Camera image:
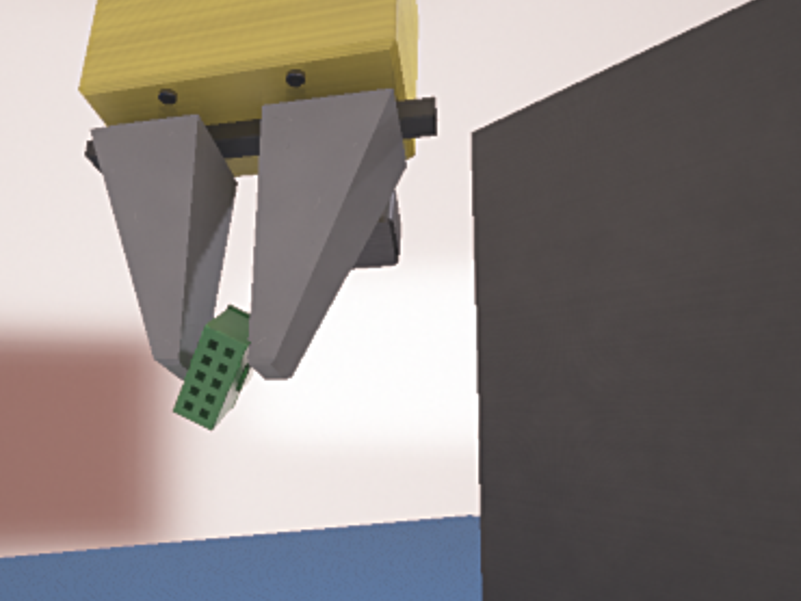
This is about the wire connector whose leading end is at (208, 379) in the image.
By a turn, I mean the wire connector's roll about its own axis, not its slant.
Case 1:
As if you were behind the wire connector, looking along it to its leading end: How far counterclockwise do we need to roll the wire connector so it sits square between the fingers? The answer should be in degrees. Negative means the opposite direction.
-28

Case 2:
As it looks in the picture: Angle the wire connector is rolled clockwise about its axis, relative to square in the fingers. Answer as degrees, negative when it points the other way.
28

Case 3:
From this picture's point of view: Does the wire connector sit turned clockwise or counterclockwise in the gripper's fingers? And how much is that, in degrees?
clockwise, 28°
